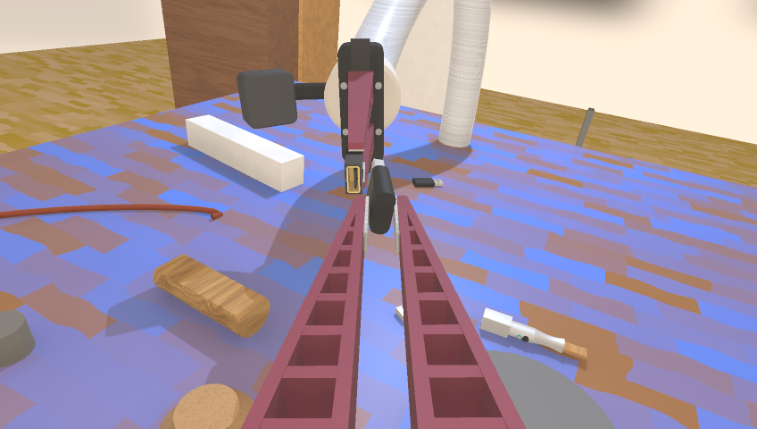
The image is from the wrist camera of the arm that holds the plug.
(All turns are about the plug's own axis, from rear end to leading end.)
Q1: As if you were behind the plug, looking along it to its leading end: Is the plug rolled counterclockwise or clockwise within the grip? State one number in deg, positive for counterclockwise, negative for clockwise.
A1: -12

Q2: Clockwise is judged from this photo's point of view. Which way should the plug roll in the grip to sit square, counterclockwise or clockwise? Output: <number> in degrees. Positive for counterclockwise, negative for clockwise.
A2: 12

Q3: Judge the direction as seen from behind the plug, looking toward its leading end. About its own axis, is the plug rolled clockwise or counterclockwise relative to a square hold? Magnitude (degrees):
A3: Clockwise, 12°

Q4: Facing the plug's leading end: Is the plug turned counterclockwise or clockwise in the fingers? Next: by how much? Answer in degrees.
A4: Counterclockwise, 12°
